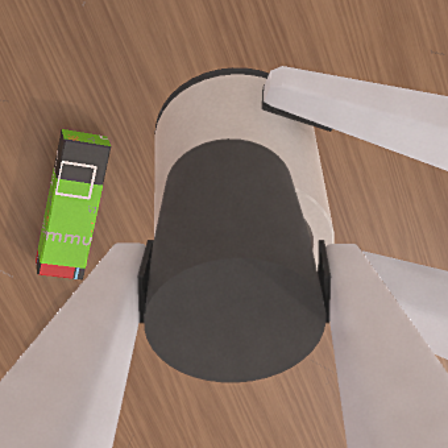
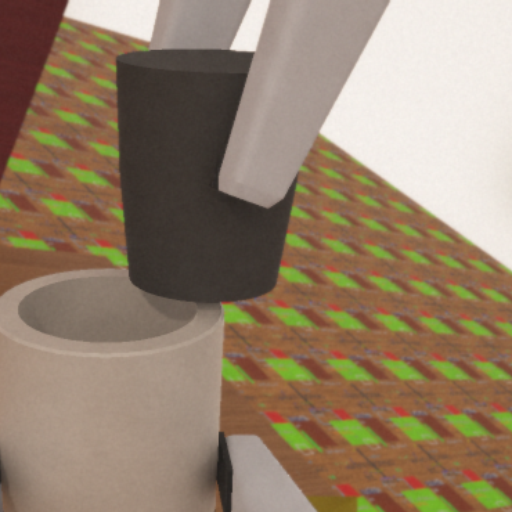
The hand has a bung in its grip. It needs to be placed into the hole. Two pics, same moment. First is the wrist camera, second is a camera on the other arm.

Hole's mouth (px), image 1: [244, 248]
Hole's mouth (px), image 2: [107, 306]
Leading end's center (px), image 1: [229, 189]
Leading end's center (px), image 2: [202, 277]
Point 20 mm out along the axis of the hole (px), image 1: [252, 332]
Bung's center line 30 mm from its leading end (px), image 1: [235, 319]
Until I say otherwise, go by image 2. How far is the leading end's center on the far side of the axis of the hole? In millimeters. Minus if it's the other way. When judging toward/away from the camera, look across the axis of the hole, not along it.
+8
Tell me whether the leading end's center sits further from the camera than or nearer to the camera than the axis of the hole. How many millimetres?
Further, 8 mm
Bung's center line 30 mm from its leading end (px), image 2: [213, 67]
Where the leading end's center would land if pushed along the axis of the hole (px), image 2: [202, 287]
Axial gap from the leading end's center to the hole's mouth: 1 mm
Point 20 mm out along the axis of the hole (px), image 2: [106, 166]
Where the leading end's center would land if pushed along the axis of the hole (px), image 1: [228, 184]
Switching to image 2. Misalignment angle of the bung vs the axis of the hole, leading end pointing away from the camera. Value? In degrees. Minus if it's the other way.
-2
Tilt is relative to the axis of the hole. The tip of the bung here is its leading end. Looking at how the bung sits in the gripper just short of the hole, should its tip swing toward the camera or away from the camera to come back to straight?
Its tip should swing 2° away from the camera.
